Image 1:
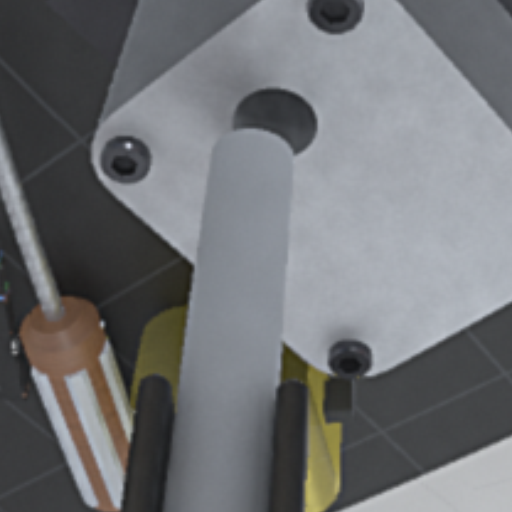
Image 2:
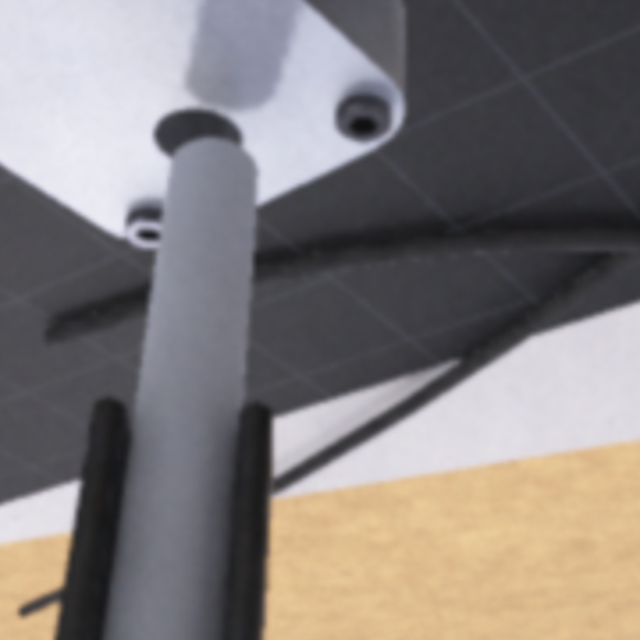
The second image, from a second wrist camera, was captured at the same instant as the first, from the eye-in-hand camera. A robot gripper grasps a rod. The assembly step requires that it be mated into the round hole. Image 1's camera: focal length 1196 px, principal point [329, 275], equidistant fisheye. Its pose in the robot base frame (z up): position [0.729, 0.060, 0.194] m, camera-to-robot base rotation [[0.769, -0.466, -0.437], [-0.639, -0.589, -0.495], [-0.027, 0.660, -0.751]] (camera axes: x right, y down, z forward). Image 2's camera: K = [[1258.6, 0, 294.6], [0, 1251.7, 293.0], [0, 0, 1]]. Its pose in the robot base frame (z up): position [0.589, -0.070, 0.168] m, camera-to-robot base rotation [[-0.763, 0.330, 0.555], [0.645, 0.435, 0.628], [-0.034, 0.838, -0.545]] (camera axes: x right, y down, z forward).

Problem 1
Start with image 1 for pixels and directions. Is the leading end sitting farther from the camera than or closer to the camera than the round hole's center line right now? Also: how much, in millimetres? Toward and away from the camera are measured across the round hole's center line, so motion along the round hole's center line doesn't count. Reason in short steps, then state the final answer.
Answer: Image 1: leading end at [252, 160], round hole at [275, 124]
Image 2: leading end at [214, 171], round hole at [198, 138]
Let g be the gap along the axis, d the offset away from image 1's camera, and s the offset to the right in image 1
s ≈ -2.1 mm
In image 1 it looks 4.4 mm out along the axis: 0.56 g + 0.83 d + 0.01 s = 4.4
In image 2 it looks 3.4 mm out along the axis: 0.77 g - 0.64 d = 3.4
Solving: g = 5.7 mm, d = 1.5 mm
So: Farther, 1.5 mm
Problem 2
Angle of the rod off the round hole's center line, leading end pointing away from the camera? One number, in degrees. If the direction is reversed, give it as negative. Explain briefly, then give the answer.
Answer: If it were straight, the rod would be seen about 36° from end-on
It's seen about 44° from end-on
Its rear end leans 44 - 36 = 8° farther from the camera, so its leading end points closer to the camera
So: -8
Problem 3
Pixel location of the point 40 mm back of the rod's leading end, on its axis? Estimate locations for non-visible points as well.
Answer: [222, 455]
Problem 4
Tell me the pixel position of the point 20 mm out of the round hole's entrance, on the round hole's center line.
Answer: [263, 230]
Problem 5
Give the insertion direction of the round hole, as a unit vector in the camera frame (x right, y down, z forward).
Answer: [0.03, -0.66, 0.75]
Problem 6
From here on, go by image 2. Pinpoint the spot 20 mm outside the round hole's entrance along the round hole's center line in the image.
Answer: [183, 285]
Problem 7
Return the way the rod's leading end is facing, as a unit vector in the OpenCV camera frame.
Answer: [0.03, -0.76, 0.65]
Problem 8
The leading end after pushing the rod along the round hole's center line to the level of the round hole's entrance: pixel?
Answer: [217, 131]
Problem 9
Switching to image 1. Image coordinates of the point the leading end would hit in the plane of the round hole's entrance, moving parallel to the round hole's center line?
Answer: [256, 132]
